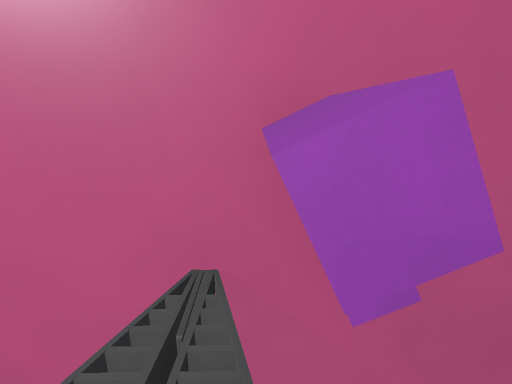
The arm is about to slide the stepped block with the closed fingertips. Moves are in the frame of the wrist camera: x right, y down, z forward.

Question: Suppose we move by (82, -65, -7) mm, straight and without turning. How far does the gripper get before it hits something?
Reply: About 33 mm

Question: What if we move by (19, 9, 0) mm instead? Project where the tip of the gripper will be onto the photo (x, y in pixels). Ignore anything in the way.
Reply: (250, 299)
